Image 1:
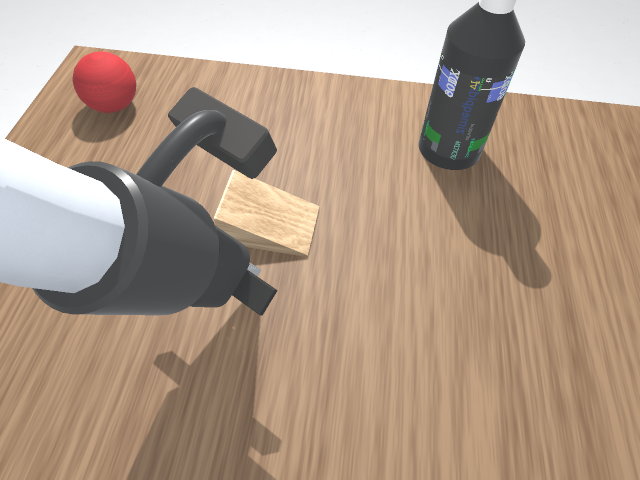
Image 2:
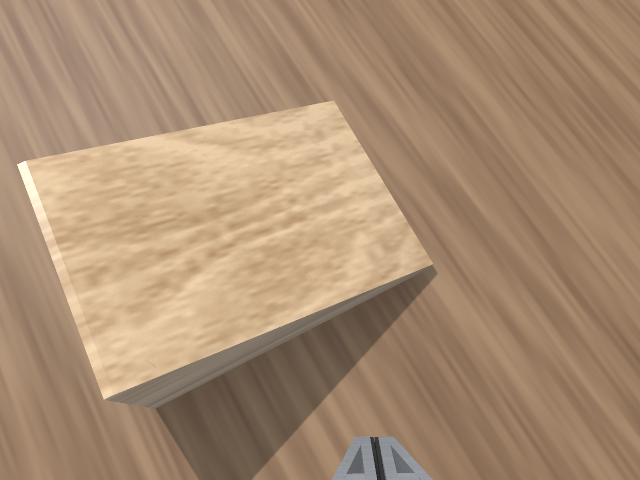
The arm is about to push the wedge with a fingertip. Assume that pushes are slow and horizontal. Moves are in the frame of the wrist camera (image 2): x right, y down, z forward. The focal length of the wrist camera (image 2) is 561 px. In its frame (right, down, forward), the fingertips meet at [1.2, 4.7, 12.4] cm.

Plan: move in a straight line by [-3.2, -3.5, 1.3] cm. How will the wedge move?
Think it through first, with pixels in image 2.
The push goes from [373, 454] to [239, 289].
In image 2, it goes mostly up.
The center of mass is at [206, 247]. Projected to the push's height, it's at [203, 242].
The push's line passes through the center of mass.
Pushing up, through the center of mass, slides it with almost no turn.
Answer: It slides along with almost no turn.
